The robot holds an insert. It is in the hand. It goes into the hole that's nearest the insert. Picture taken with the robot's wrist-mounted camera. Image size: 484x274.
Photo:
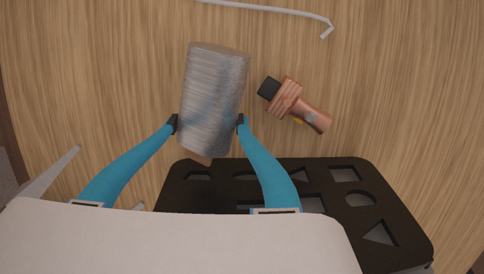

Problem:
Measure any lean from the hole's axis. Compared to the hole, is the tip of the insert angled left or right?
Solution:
Left.
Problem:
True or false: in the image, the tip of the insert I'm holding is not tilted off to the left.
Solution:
False
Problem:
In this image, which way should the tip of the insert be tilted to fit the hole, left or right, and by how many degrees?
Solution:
Right, 11 degrees
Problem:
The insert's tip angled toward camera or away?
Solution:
away
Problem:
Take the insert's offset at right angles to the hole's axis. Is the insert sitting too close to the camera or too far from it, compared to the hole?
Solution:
Too close
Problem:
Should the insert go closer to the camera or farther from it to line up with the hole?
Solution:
Farther
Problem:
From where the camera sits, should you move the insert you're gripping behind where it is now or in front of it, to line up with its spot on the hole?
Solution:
Behind
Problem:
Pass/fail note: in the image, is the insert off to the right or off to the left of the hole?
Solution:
Off to the right
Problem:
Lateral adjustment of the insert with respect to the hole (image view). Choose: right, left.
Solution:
Left
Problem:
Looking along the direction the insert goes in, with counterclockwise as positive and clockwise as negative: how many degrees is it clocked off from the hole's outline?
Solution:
-25°
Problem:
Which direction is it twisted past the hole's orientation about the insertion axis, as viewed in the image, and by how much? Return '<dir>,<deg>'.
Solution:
clockwise,25
